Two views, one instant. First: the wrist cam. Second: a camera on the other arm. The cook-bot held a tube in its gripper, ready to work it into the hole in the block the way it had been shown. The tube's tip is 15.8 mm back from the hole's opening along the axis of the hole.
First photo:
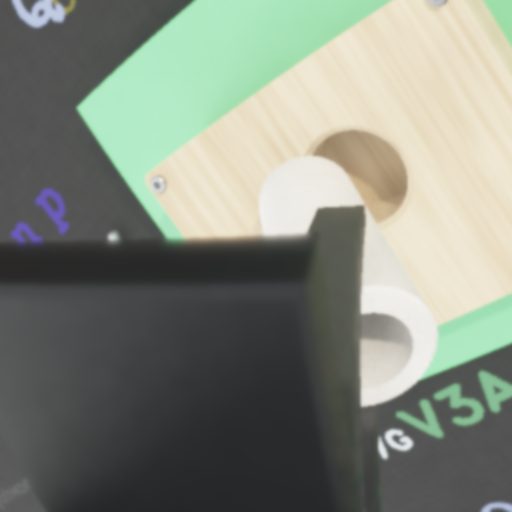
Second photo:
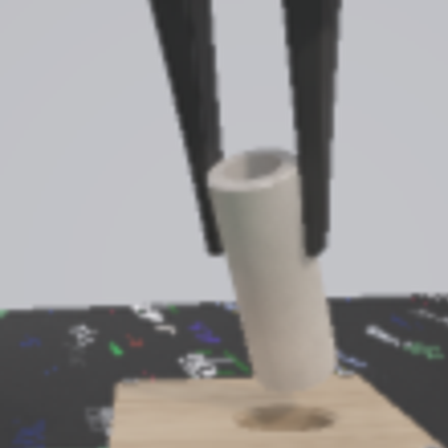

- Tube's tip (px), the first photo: (307, 202)
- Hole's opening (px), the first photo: (355, 181)
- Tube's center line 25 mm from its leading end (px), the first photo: (321, 238)
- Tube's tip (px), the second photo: (295, 366)
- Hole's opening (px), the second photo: (285, 418)
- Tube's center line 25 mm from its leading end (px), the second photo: (282, 305)
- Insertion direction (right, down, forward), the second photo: [0.01, 0.99, 0.10]
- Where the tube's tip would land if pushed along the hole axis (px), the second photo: (295, 410)
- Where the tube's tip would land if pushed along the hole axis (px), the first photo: (323, 182)
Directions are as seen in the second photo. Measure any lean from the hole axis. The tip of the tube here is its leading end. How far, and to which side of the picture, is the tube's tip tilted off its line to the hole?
10° to the right
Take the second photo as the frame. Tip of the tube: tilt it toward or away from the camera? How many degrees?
Toward, 26°
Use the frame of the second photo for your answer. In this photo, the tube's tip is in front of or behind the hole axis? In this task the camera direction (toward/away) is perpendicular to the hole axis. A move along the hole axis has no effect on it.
Behind
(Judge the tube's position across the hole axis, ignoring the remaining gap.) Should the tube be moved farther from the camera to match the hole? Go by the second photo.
No
